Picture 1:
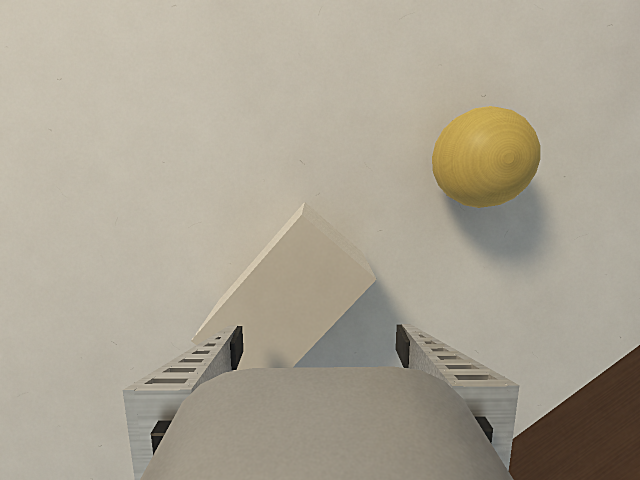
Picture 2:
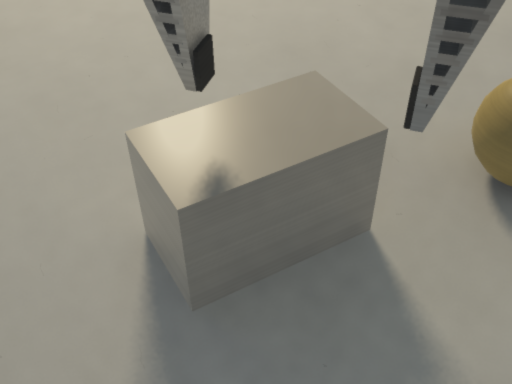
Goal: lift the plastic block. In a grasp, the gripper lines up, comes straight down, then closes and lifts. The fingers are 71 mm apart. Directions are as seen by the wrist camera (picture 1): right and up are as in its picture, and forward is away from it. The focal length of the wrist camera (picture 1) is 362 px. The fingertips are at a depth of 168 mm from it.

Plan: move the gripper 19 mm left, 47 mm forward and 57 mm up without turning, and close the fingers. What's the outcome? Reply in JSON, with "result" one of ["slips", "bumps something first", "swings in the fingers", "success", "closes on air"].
{"result": "slips"}

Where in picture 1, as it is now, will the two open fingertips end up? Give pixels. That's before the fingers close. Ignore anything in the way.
[227, 220] and [347, 220]

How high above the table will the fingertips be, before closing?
19 mm

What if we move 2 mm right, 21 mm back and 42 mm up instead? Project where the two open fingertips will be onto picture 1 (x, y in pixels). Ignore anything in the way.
[237, 249] and [412, 248]

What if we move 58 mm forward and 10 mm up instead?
[262, 297] and [376, 296]

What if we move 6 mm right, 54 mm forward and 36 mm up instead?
[271, 255] and [387, 254]

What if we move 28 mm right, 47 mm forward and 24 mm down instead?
[307, 356] and [426, 355]
